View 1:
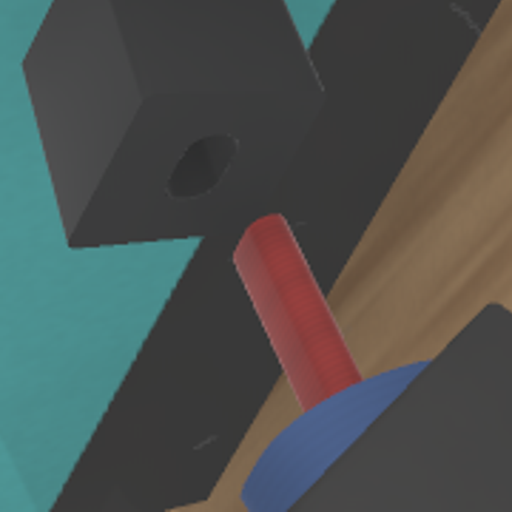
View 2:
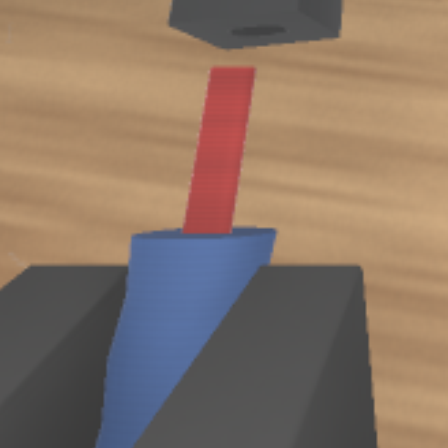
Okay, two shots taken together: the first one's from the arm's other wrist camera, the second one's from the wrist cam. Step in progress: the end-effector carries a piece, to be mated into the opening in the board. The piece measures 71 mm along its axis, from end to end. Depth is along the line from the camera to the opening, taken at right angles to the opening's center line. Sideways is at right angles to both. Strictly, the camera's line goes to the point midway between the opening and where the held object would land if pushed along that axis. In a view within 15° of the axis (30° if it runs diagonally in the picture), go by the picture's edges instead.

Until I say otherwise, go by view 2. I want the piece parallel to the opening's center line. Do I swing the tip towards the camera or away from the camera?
away
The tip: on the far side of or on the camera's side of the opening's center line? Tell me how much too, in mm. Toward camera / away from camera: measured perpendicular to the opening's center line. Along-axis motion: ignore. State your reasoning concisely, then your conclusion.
View 2: tip at (233, 67), opening at (258, 31)
View 1: tip at (258, 237), opening at (202, 167)
Let g be the gap along the axis, d the offset away from view 2's camera, and s the offset to the right in view 2
s ≈ -1.4 mm
In view 2 it looks 3.0 mm out along the axis: 0.96 g + 0.28 d = 3.0
In view 1 it looks 1.2 mm across the axis (right is positive): 0.5 d + 0.86 s = 1.2
Solving: g = 1.7 mm, d = 4.8 mm
So: far side, 4.8 mm
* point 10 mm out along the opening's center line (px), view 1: (252, 312)
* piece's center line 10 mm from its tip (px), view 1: (329, 387)
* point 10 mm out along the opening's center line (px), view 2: (240, 161)
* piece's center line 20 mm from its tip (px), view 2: (189, 337)
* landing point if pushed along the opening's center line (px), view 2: (236, 46)
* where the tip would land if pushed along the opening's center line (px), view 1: (249, 214)
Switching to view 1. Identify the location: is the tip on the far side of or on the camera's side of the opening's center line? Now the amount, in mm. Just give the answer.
far side, 5.0 mm
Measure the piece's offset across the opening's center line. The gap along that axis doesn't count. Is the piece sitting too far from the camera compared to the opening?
Yes
